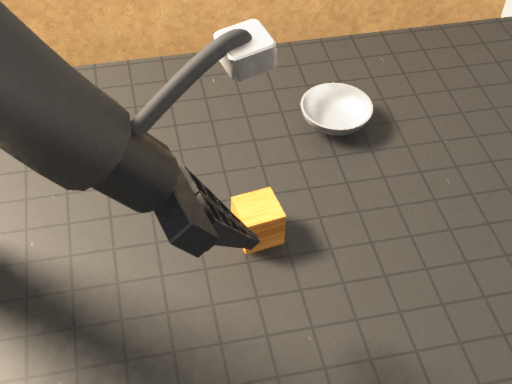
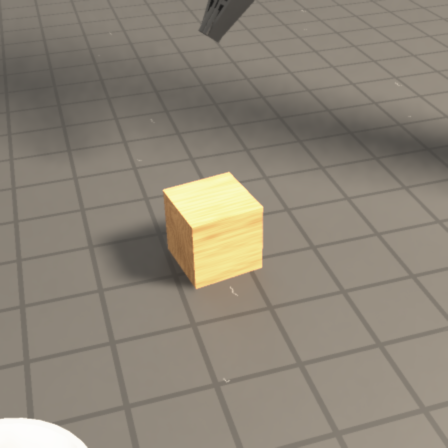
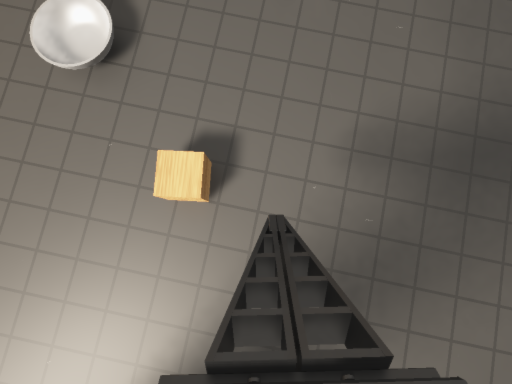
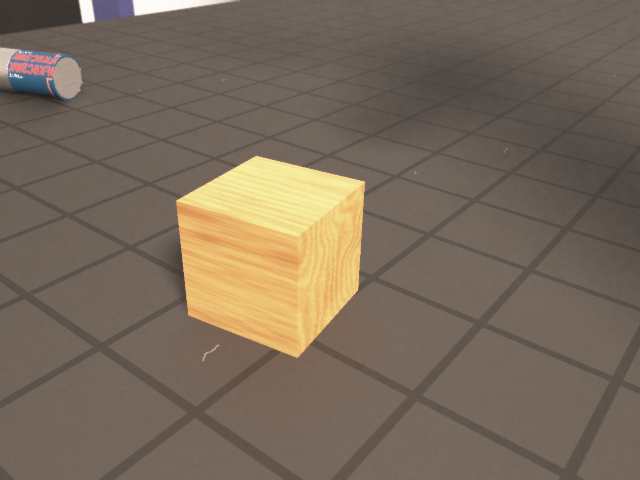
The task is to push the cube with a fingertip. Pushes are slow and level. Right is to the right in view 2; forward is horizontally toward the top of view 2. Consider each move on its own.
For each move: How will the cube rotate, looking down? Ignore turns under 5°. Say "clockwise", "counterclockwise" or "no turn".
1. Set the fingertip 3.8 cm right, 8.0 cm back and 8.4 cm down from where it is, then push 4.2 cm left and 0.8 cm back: counterclockwise
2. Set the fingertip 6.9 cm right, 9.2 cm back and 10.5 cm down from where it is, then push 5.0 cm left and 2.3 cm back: clockwise
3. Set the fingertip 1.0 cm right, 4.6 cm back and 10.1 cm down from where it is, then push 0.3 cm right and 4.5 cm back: clockwise
